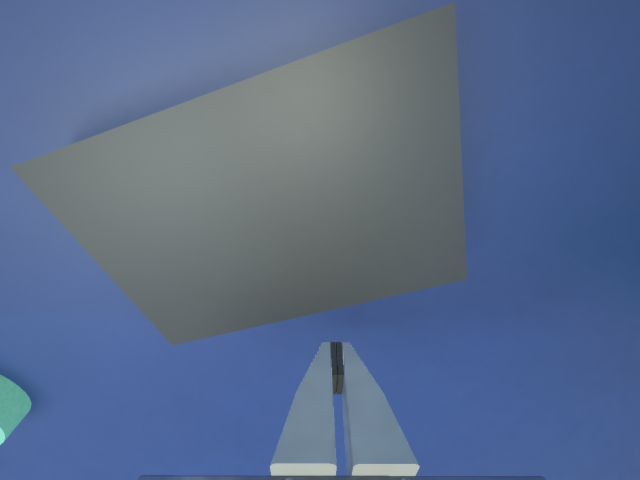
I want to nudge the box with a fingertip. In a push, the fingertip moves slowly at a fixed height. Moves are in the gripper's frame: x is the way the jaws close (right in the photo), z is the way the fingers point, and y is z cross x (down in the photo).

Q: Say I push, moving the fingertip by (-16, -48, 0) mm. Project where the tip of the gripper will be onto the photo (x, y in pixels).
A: (299, 272)

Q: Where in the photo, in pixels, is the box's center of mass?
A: (271, 214)

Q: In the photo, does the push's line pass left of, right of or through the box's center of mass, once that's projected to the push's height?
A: Through it

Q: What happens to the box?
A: It slides along with almost no turn.
